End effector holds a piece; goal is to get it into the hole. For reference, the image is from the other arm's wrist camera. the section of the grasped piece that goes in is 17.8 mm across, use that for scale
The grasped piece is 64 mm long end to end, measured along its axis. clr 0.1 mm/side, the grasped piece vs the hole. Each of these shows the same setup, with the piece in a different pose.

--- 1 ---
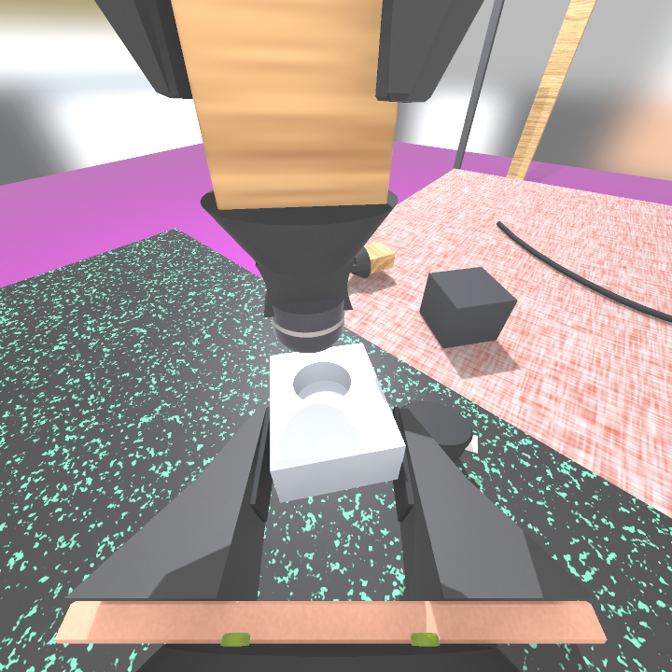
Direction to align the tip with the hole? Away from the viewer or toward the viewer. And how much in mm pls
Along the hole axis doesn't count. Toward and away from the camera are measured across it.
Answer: away, 3.1 mm
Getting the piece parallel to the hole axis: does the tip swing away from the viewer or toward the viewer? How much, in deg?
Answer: toward, 2°
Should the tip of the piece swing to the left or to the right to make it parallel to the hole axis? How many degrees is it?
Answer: right, 2°
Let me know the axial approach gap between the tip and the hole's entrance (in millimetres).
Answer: 21.0 mm

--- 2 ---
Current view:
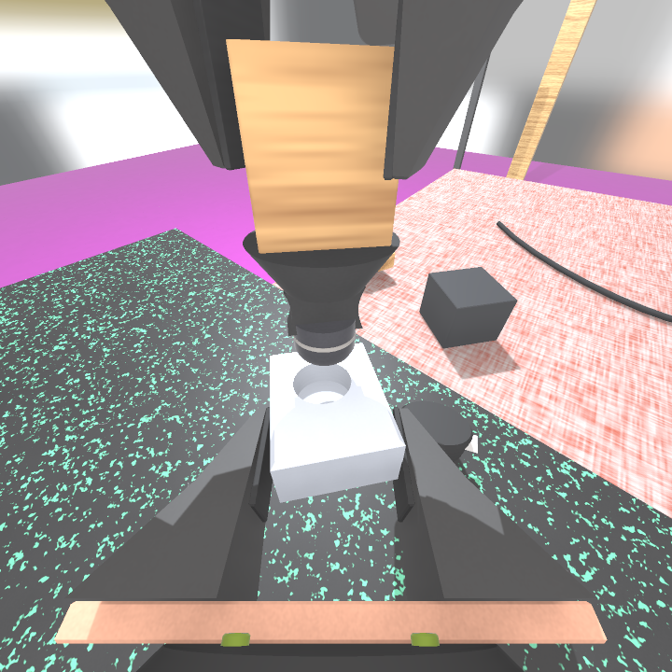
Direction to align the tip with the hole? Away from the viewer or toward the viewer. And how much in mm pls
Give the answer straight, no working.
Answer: toward, 3.4 mm
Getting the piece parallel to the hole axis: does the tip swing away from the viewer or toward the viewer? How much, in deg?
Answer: away, 1°
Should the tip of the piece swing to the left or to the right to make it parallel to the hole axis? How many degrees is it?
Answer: right, 2°
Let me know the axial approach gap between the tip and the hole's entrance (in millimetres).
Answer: 10.2 mm
